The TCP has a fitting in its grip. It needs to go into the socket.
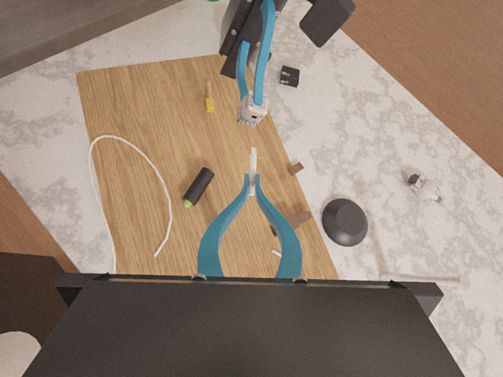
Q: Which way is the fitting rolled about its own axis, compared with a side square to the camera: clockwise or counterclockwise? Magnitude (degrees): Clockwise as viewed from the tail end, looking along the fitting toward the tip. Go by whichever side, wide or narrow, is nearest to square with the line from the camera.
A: Hard to tell from this view: somewhere between 43 degrees clockwise and 33 degrees counterclockwise. A closer look or another angle would help.

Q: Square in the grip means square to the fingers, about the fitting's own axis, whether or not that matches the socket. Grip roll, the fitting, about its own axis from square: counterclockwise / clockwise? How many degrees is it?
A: Hard to tell from this view: somewhere between 82 degrees clockwise and 6 degrees clockwise. A closer look or another angle would help.

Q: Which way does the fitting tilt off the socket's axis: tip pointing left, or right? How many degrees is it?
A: 0 degrees

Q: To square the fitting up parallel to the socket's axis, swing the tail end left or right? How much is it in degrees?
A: 0 degrees

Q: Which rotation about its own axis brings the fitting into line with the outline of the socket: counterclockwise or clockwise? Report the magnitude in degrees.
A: Hard to tell from this view: somewhere between 66 degrees clockwise and 10 degrees counterclockwise. A closer look or another angle would help.

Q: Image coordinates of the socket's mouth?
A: [254, 117]

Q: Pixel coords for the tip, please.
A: [253, 148]

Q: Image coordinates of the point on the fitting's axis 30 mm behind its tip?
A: [251, 187]

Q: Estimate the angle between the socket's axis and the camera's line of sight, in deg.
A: 54 degrees

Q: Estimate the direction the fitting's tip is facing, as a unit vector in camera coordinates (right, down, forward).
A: [0.04, -0.94, 0.34]

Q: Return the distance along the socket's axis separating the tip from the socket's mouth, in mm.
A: 26.9 mm

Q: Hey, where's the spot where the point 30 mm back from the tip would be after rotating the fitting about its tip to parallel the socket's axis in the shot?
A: [251, 187]

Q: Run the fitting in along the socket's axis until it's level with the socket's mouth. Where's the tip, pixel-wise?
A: [254, 117]

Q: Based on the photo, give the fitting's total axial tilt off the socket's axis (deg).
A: 0 degrees
